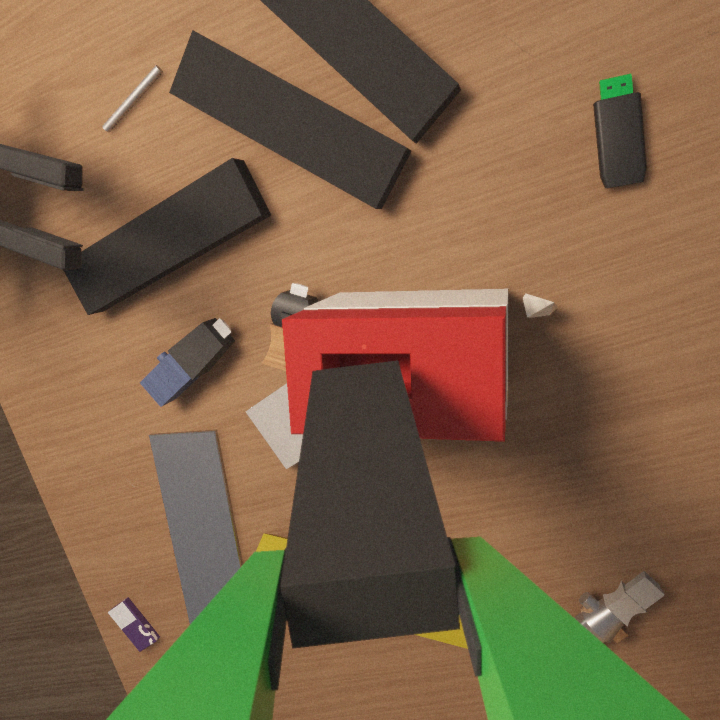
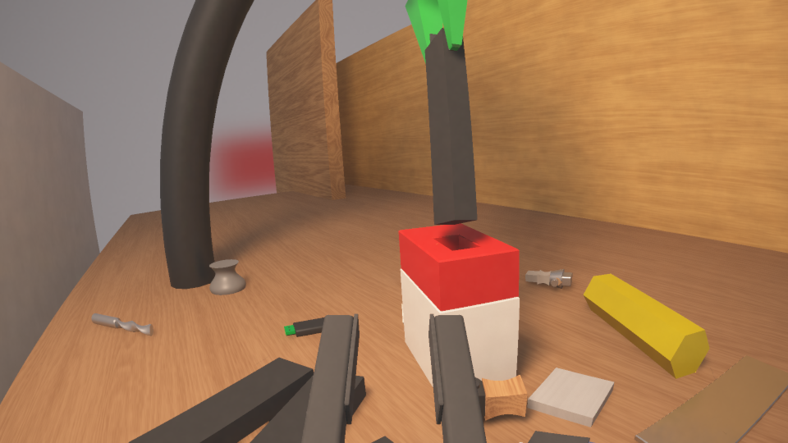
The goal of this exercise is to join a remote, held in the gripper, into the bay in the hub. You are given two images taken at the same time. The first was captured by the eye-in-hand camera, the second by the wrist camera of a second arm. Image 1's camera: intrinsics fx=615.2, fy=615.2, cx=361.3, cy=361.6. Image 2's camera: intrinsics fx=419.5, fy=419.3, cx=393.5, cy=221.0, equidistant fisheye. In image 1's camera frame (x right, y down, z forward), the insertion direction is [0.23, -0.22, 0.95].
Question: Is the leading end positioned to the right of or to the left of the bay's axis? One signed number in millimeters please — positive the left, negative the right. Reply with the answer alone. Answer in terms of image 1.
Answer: +0.5

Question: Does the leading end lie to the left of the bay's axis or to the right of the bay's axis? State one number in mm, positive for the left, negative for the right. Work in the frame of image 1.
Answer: +0.5

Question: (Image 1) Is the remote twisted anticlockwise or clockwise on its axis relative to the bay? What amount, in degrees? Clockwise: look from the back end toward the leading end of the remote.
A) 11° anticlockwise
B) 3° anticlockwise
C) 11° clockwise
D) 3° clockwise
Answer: B

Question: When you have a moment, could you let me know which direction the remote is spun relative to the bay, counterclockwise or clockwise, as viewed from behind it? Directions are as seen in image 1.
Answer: Counterclockwise

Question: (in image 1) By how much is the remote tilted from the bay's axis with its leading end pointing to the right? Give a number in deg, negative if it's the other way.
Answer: -15

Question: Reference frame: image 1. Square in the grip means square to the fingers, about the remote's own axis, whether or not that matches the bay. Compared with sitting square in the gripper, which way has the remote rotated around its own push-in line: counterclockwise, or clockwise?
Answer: It has rotated counterclockwise, by 3 degrees.

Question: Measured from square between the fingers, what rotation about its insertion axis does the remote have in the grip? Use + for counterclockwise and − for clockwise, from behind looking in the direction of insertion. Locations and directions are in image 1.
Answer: 3°

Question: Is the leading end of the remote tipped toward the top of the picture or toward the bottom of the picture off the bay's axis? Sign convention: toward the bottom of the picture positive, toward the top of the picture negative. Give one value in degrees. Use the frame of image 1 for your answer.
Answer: -5

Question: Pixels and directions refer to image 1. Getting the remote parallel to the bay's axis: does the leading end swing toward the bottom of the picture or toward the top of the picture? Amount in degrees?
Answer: 5° down
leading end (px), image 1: (357, 383)
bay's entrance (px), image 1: (365, 376)
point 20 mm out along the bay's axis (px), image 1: (354, 389)
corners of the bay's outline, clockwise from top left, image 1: (321, 354), (410, 354), (411, 399), (324, 397)
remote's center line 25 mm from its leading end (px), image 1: (359, 407)
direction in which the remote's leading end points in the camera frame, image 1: [-0.03, -0.31, 0.95]
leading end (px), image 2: (454, 222)
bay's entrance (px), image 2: (455, 241)
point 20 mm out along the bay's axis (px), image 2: (454, 211)
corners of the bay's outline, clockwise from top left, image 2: (432, 237), (458, 234), (481, 246), (452, 250)
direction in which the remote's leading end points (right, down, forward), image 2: [0.03, 1.00, -0.08]
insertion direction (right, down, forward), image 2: [0.07, 0.98, 0.19]
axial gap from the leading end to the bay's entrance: 12.8 mm
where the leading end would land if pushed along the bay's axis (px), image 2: (455, 242)
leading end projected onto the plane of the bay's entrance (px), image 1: (364, 375)

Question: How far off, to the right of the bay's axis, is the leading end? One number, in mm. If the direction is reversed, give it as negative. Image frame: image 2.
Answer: -0.2
